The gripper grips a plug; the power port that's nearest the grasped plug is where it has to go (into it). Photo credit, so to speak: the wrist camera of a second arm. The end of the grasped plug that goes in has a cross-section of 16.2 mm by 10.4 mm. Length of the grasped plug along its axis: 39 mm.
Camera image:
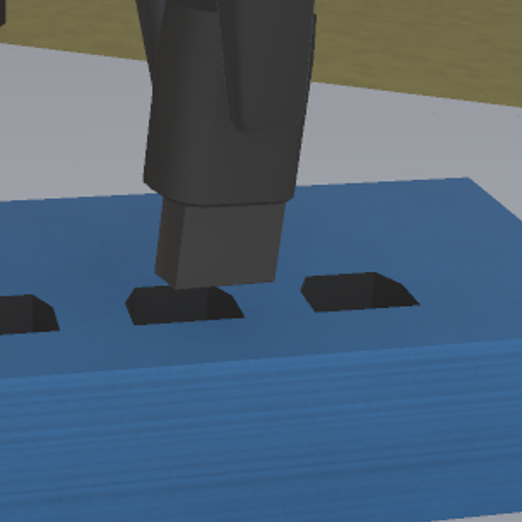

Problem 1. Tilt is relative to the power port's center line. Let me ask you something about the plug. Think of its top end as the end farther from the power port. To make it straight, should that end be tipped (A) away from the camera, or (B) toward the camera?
B
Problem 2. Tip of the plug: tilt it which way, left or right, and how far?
3° to the right
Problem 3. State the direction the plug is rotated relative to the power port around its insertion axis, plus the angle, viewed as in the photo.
counterclockwise, 14°
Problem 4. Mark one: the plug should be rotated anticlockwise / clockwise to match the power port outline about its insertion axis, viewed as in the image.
clockwise
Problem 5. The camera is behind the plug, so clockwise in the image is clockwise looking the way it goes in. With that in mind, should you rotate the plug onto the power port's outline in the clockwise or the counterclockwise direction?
Rotate it in the clockwise direction.
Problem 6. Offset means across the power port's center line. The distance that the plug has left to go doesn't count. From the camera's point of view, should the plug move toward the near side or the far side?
Toward the far side.
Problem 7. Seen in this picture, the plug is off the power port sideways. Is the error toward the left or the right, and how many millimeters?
Toward the right, 3.6 mm
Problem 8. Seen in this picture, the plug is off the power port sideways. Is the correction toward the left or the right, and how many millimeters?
Toward the left, 3.6 mm
